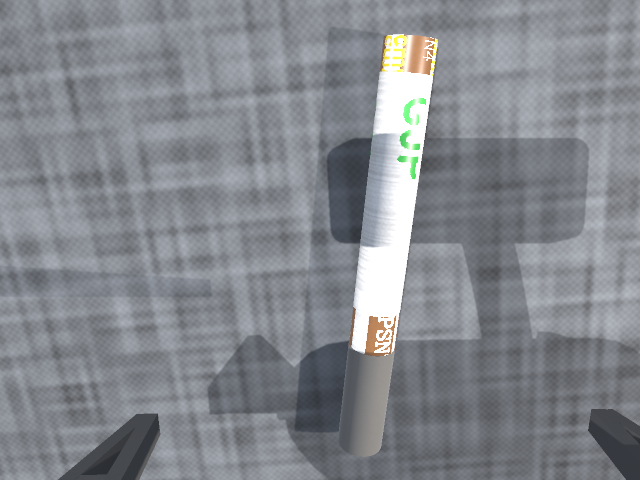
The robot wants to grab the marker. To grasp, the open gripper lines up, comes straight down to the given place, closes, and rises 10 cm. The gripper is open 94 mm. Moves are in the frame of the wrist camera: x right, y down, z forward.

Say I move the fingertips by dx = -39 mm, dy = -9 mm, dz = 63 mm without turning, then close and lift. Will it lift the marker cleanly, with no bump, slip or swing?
No.

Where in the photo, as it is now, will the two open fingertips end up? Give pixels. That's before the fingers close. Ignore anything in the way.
[106, 331] and [376, 328]

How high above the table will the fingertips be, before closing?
8 mm

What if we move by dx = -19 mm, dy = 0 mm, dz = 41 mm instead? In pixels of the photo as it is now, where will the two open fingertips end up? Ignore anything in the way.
[141, 373] and [452, 369]
